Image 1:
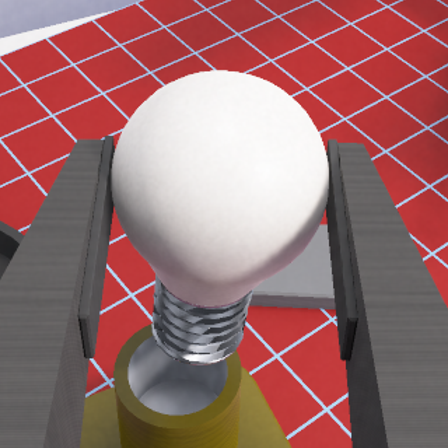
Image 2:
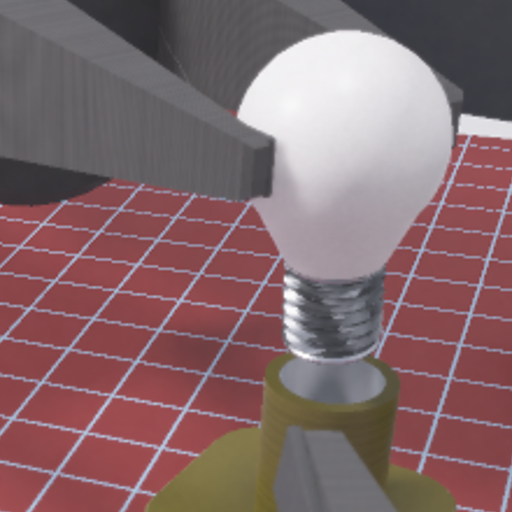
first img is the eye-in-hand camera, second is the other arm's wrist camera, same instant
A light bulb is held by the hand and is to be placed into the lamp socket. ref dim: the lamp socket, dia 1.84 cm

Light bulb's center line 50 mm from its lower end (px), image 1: x=230, y=115

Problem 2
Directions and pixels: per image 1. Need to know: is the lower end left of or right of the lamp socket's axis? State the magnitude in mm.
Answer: Right, 3.6 mm

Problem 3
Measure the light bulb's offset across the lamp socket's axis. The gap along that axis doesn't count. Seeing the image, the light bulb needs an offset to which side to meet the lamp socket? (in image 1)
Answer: The left
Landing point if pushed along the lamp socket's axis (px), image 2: x=325, y=388
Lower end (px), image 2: x=331, y=340

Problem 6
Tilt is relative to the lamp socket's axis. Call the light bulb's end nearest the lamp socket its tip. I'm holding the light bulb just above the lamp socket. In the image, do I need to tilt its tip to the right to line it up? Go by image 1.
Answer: Yes

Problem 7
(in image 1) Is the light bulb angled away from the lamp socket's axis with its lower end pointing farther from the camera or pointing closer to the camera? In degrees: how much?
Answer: Closer, 2°

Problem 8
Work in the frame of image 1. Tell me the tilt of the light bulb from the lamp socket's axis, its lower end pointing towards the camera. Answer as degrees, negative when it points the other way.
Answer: +2

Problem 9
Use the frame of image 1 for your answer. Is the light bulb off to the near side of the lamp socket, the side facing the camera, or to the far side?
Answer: far

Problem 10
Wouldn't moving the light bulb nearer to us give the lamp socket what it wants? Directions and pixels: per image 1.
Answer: Yes
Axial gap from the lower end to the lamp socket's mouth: 9.6 mm
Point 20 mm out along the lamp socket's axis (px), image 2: x=343, y=276
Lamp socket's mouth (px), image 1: x=177, y=370
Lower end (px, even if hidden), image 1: x=197, y=328
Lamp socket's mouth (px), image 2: x=332, y=378
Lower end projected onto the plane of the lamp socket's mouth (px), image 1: x=197, y=359
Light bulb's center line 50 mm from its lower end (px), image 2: x=344, y=63
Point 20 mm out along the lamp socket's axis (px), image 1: x=176, y=304

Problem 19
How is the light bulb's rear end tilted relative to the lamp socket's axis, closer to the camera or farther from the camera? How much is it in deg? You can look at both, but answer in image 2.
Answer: Closer, 5°
